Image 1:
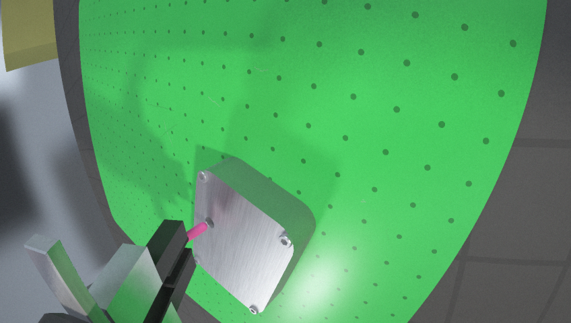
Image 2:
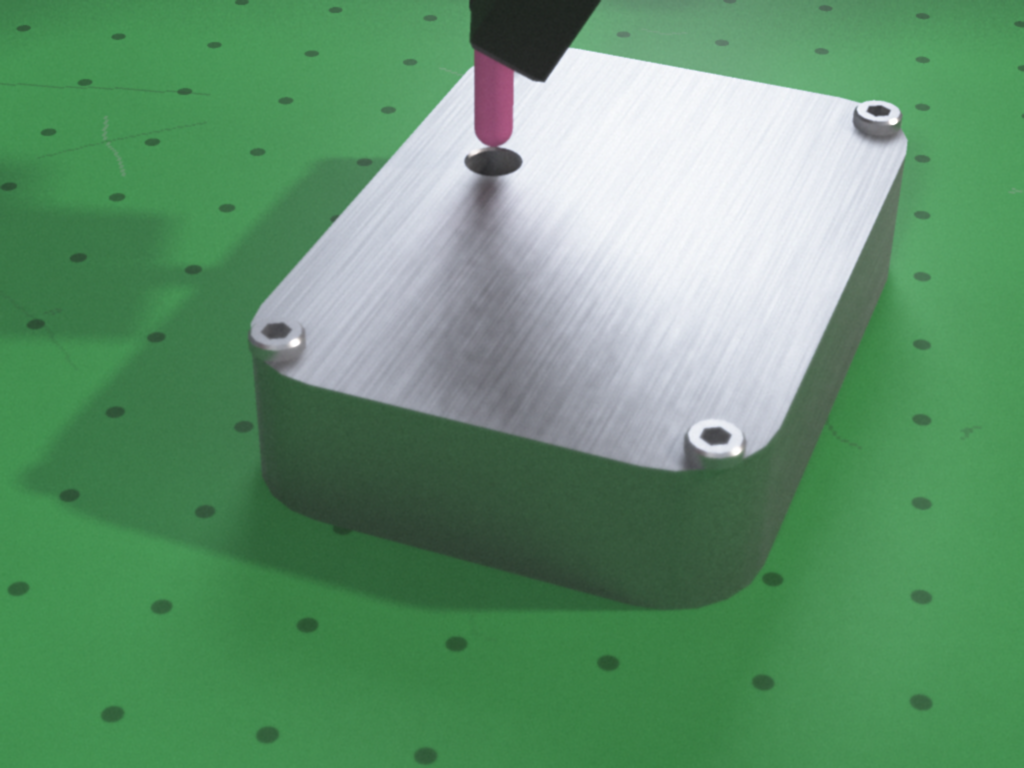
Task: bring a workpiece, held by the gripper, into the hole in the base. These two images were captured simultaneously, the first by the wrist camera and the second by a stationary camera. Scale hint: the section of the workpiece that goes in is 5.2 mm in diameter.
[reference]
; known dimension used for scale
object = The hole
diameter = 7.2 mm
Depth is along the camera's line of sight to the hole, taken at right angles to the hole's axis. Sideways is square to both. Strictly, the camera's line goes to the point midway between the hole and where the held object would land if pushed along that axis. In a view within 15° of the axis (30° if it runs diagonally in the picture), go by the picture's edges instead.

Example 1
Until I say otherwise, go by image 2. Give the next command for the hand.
It's lined up and straight, so guide it straight in.
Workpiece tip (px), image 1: x=206, y=224
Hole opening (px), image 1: x=209, y=222
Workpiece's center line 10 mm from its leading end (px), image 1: x=192, y=233
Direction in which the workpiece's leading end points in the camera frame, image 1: [0.56, -0.35, 0.75]
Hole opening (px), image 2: x=493, y=161
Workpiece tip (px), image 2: x=493, y=144
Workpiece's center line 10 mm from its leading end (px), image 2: x=493, y=76
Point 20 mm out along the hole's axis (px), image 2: x=494, y=24
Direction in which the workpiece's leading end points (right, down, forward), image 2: [-0.01, 0.81, 0.59]
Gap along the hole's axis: 3 mm
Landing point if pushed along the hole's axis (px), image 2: x=493, y=161
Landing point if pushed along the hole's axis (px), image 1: x=209, y=222

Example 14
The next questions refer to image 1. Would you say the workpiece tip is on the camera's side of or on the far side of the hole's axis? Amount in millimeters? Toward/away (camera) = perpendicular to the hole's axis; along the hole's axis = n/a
0 mm
